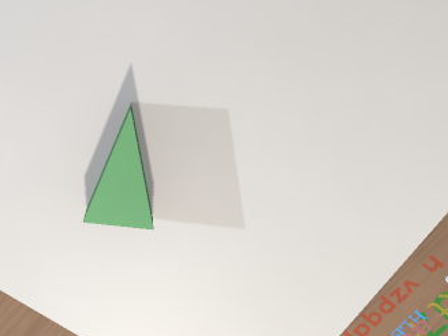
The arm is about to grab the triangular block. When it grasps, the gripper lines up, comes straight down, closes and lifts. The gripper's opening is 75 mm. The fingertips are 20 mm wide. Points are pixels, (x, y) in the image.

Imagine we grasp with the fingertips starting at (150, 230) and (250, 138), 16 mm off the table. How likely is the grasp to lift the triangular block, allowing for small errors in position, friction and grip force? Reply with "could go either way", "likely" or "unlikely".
unlikely
